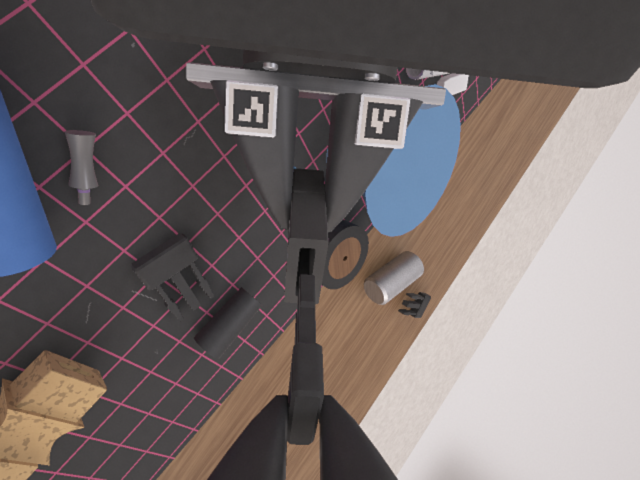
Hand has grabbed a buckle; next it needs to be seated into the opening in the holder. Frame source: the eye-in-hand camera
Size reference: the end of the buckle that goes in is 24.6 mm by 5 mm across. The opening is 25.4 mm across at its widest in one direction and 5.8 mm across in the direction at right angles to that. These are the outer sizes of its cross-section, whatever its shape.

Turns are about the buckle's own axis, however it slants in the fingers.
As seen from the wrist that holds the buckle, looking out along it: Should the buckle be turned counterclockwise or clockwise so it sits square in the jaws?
counterclockwise
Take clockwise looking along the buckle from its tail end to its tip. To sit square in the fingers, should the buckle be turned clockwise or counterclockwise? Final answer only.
counterclockwise
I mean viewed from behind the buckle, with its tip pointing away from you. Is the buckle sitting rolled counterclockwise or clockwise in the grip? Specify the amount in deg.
clockwise, 4°
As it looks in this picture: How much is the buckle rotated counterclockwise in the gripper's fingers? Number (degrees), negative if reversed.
-4
